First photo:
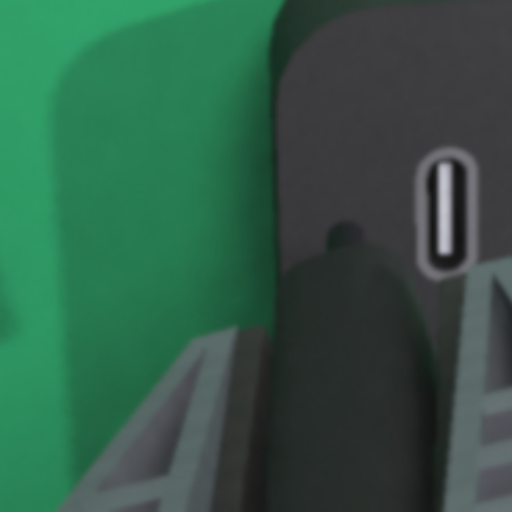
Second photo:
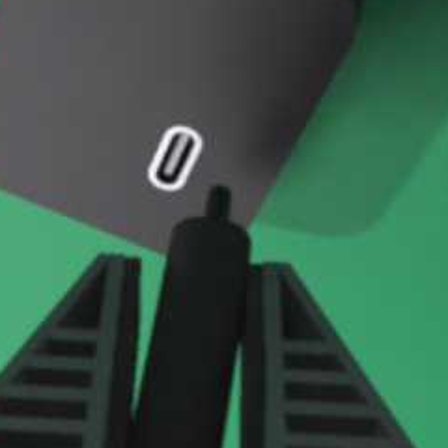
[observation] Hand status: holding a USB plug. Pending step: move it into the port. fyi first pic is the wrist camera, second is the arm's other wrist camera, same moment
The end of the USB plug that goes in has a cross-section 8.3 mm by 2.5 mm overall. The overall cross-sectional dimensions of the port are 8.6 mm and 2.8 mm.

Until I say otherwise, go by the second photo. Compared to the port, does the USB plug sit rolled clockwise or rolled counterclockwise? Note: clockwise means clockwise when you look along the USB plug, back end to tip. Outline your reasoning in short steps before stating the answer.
Across its tip, its midline runs from [207, 209] to [230, 212]
Matched to the port, that would run from [208, 207] to [230, 214]
So it's rolled about 17° counterclockwise
So: Counterclockwise
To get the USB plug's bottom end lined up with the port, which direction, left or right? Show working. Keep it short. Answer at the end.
Tip at [219, 210], port at [174, 158]
Gap along the axis ≈ 5.5 mm
Pushed straight in, it lands at [229, 176]
Its miss has a component of 57.5 px right
Scale that way ≈ 9.09 px/mm
Offset = 57.5 / 9.09 = 6.3 mm
So: Left
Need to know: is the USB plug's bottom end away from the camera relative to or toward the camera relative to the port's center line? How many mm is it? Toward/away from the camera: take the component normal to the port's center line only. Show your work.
The second photo: tip at [219, 210], port at [174, 158]
The first photo: tip at [360, 274], port at [447, 214]
Let g be the gap along the axis, d the offset away from the second photo's camera, and s the offset to the right in the second photo
s ≈ 6.3 mm
In the second photo it looks 3.8 mm out along the axis: 0.69 g + 0.72 d - 0.02 s = 3.8
In the first photo it looks 2.0 mm out along the axis: 0.51 g - 0.85 d - 0.1 s = 2.0
Solving: g = 5.5 mm, d = 0.2 mm
So: Away, 0.2 mm
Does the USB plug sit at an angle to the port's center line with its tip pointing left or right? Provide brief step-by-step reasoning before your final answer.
Tip at [219, 210]
30 mm back along its center line: [178, 436]
If it were straight, that would be at [154, 427]
The difference has a component of 25.8 px right
At about 10.65 px/mm, that's 25.8 / 10.65 = 2.4 mm
Its back end leans asin(2.4 / 30) = 5° that way, so its tip points left
So: Left
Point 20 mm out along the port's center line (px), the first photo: [493, 389]
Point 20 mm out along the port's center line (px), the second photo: [130, 288]
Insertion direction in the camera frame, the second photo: [0.26, -0.71, 0.66]
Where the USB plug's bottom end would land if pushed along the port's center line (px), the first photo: [352, 230]
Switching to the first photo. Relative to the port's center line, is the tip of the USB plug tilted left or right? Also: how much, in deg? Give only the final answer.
Right, 5°
